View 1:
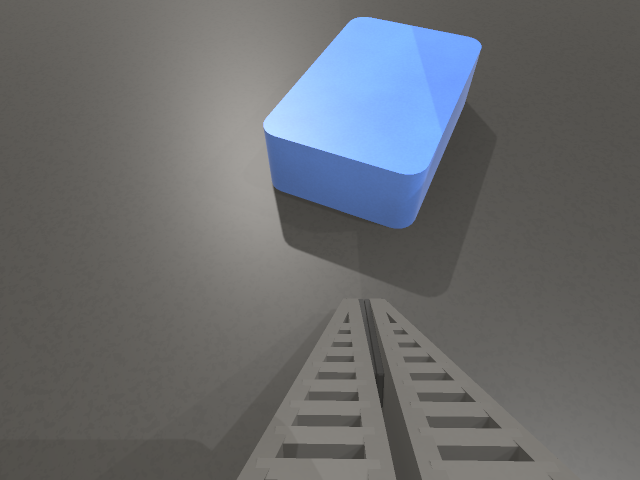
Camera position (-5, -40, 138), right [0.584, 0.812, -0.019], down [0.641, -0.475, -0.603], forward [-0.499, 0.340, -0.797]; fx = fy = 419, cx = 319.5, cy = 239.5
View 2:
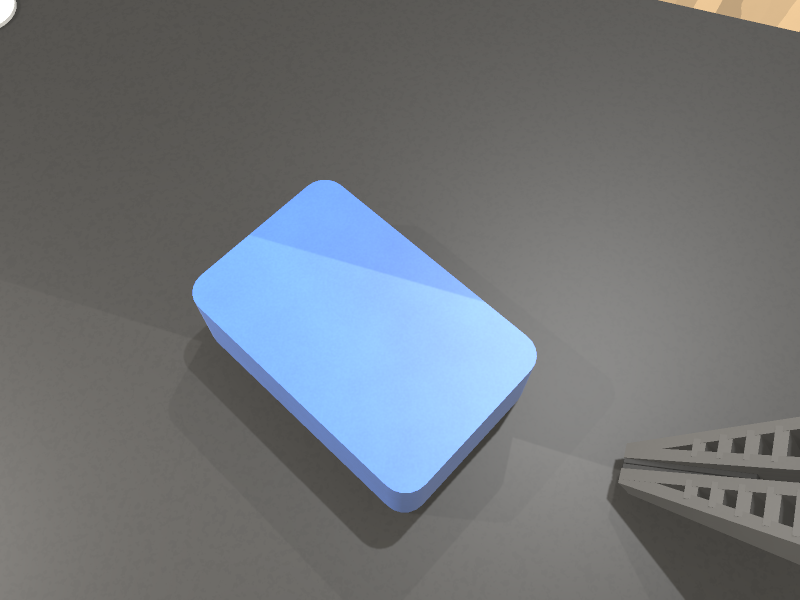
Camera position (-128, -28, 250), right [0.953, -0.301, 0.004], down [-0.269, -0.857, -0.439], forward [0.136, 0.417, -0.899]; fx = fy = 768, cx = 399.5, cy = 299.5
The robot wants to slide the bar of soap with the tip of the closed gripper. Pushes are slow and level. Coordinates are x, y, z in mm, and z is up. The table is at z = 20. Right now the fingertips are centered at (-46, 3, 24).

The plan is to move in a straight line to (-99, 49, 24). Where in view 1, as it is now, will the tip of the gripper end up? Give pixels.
(368, 154)

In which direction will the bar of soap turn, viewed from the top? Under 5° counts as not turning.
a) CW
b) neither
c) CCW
b

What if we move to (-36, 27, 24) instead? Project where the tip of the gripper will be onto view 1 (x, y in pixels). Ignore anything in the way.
(444, 294)

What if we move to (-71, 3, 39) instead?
(314, 230)

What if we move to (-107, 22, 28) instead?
(300, 165)
